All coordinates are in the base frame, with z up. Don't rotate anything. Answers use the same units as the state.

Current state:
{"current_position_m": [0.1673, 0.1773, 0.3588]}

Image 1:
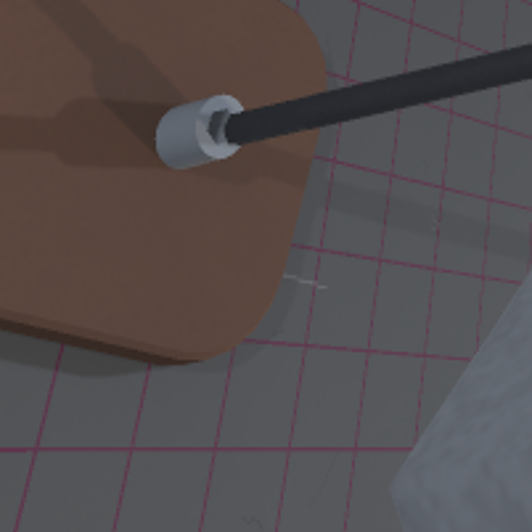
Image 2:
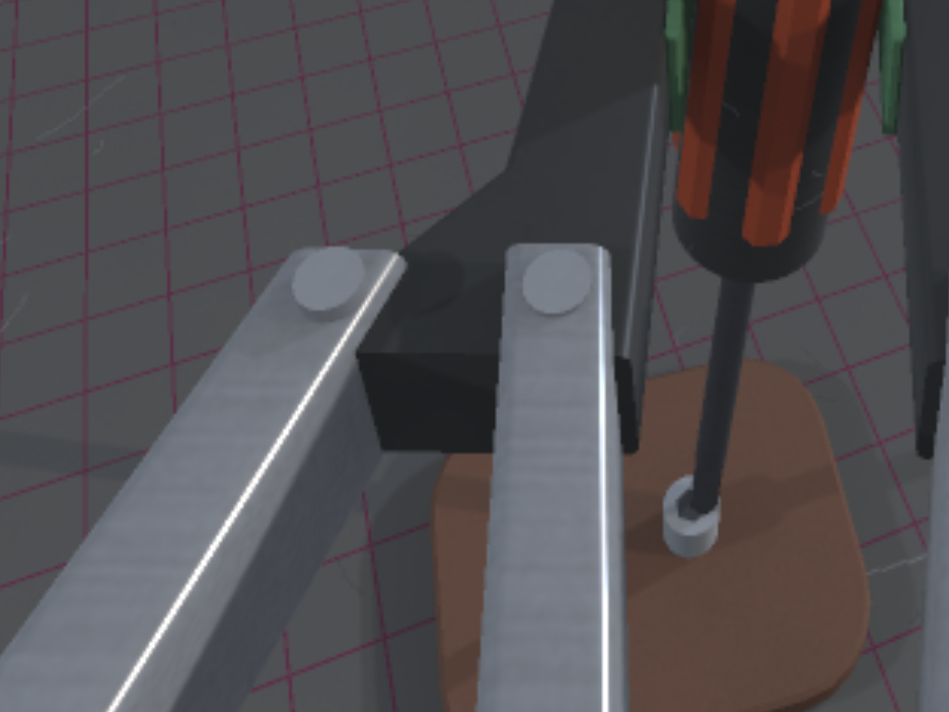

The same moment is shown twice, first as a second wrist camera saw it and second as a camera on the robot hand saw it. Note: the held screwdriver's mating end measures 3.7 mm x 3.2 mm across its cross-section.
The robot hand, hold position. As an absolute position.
[0.1673, 0.1773, 0.3588]
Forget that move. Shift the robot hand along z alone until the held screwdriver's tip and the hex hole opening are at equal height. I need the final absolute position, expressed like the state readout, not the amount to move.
[0.1673, 0.1773, 0.3586]
